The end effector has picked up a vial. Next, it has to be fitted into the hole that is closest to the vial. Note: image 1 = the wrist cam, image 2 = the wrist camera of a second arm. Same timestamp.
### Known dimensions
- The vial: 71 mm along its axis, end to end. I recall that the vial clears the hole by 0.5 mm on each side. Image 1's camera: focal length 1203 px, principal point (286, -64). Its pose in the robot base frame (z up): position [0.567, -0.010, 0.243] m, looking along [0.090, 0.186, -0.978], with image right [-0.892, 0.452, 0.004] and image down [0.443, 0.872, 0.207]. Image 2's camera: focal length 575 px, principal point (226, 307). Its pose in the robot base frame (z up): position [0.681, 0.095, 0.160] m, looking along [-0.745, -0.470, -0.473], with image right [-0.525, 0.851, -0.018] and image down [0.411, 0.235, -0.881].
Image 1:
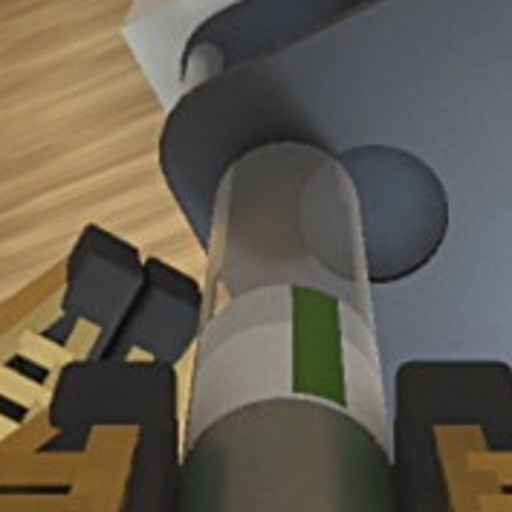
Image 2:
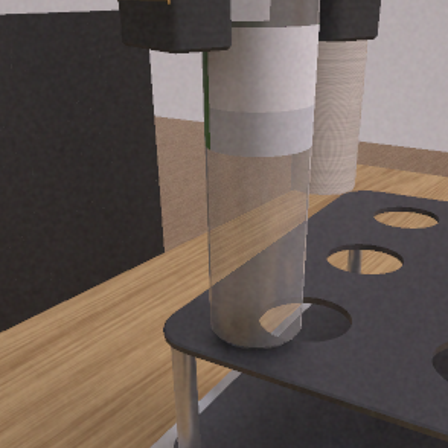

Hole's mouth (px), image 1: (373, 215)
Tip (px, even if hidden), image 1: (286, 205)
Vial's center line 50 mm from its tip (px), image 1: (286, 467)
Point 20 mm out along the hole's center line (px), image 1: (387, 294)
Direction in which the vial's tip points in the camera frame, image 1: [0.00, -0.22, 0.98]
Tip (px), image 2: (255, 326)
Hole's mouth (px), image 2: (305, 318)
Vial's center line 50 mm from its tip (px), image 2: (259, 49)
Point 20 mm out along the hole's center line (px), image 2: (309, 224)
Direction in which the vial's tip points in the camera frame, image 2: [0.01, 0.87, 0.49]
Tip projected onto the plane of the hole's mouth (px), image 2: (255, 329)
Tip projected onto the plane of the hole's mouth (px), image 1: (286, 203)
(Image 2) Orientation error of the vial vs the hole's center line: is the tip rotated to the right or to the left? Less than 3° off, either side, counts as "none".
none
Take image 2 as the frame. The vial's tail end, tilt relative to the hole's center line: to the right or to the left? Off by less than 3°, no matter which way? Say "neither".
neither
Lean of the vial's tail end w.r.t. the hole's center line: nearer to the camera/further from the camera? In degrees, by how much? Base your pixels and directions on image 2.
Nearer, 1°
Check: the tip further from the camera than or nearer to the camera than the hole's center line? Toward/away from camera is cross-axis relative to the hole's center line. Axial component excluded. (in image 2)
Nearer
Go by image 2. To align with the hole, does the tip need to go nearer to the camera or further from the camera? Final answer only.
Further
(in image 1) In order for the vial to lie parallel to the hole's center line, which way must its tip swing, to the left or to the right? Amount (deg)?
0°
